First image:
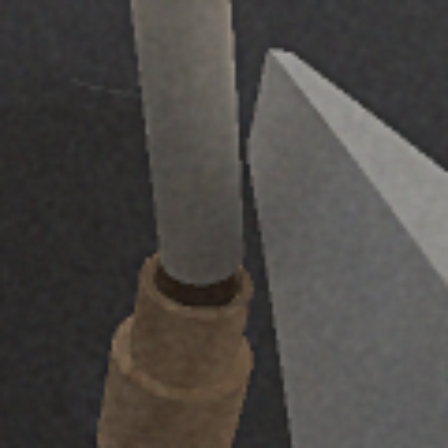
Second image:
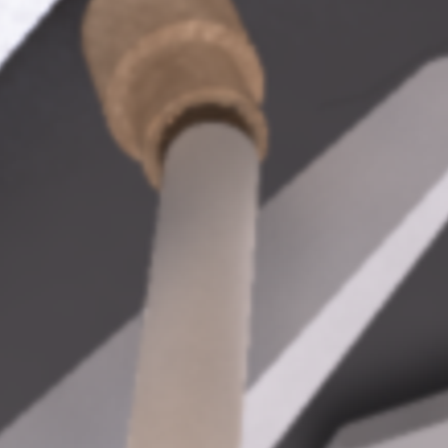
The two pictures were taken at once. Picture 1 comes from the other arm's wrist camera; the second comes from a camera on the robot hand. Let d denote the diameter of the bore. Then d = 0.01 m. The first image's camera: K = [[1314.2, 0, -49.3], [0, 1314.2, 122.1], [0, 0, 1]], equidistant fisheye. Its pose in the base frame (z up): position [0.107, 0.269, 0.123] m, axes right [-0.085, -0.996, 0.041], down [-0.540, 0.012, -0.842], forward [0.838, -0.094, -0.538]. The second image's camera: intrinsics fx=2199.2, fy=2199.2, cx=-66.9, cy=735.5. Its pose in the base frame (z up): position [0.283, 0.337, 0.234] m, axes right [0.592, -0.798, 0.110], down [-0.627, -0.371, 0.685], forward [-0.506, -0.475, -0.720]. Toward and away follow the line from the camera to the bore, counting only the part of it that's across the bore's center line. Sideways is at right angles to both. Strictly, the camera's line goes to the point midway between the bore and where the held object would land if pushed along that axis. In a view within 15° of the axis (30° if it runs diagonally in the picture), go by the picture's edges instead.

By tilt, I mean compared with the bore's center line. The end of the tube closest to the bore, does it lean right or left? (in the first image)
It leans right.
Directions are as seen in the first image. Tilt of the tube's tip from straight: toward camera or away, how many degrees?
Away, 10.4°
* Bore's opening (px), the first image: (197, 278)
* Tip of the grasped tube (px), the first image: (202, 253)
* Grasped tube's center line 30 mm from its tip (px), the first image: (184, 46)
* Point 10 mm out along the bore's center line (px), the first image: (210, 209)
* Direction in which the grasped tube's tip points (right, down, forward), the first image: [0.18, 0.76, 0.63]
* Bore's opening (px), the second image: (205, 148)
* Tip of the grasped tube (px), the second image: (211, 166)
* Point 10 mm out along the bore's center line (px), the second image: (224, 197)
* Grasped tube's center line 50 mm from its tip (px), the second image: (186, 423)
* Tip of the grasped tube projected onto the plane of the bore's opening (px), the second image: (204, 149)
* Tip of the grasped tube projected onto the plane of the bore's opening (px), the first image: (197, 278)
